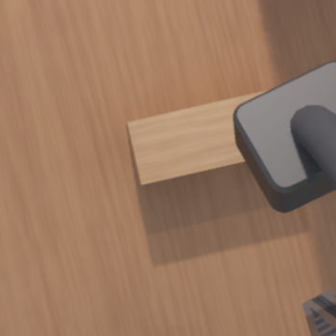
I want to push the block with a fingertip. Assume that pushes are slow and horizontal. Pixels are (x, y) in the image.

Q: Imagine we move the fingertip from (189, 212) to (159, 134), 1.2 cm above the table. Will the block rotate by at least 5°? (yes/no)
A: yes
